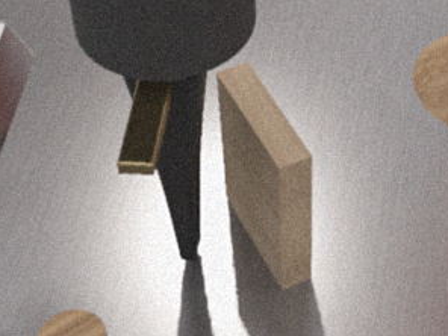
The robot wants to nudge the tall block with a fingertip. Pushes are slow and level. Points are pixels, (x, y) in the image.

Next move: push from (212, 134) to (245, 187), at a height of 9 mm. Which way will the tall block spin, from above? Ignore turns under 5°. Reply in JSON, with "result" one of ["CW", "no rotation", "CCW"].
{"result": "no rotation"}
